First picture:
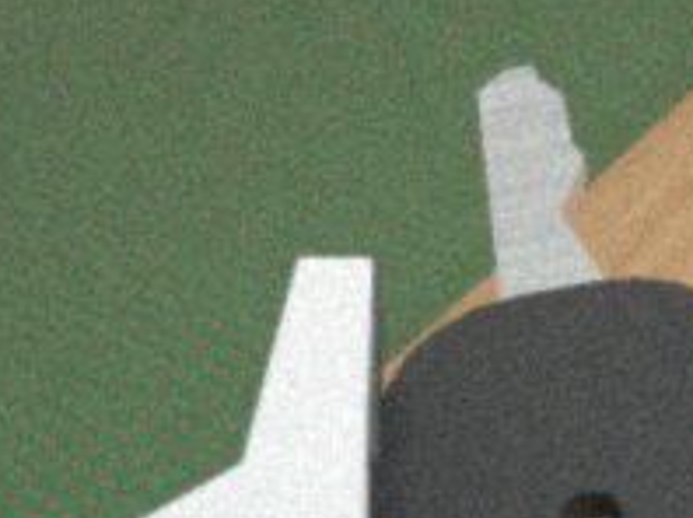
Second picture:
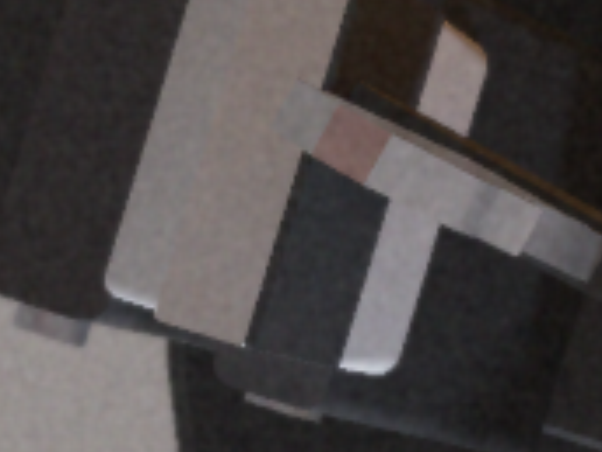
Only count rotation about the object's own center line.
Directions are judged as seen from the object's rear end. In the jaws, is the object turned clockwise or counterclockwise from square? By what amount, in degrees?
counterclockwise, 13°

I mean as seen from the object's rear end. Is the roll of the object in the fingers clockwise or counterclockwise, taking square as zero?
counterclockwise

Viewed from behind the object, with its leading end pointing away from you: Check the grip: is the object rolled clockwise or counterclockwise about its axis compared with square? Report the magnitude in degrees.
counterclockwise, 13°
